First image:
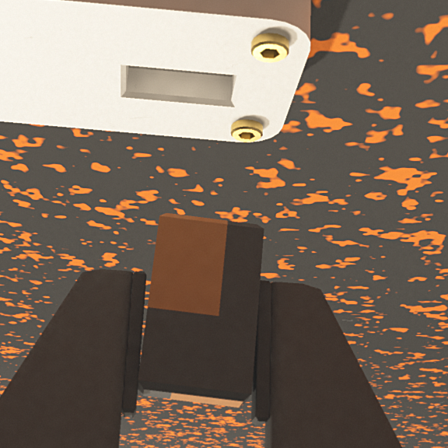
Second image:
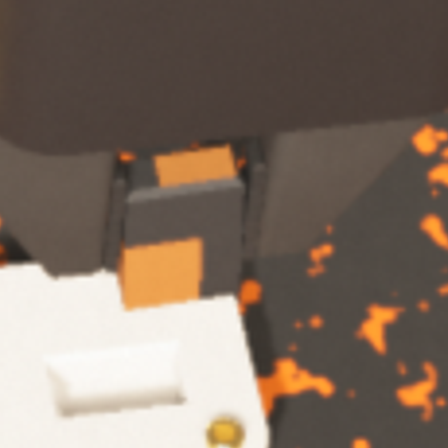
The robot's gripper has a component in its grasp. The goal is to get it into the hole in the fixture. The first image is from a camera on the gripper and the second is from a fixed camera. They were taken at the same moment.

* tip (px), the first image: (210, 224)
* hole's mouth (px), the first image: (179, 86)
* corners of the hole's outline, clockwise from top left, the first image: (125, 67), (237, 77), (230, 104), (125, 95)
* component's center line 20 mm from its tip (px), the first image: (195, 367)
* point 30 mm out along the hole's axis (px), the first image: (164, 282)
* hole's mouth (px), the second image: (118, 379)
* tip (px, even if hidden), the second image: (176, 287)
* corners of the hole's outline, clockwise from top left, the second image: (50, 361), (175, 346), (187, 398), (61, 414)
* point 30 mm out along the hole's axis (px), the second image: (131, 235)
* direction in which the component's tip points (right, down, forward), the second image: [-0.01, 0.70, 0.71]
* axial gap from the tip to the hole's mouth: 20.6 mm
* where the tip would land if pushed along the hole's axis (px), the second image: (166, 384)
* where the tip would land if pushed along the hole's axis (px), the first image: (217, 95)

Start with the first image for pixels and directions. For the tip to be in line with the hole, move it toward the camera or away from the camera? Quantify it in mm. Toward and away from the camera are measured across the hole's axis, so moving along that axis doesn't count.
toward, 1.8 mm

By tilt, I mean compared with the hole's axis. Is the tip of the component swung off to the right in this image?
Yes.

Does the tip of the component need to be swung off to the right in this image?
No.

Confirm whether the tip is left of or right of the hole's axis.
right

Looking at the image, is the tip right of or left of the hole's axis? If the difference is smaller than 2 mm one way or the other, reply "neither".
right
